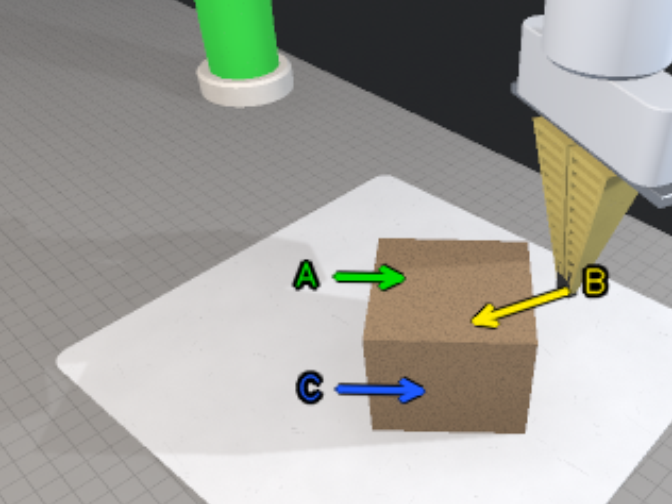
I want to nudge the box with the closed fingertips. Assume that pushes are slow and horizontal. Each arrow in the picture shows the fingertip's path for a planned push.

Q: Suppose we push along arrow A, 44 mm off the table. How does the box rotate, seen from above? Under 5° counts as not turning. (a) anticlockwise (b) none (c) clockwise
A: c
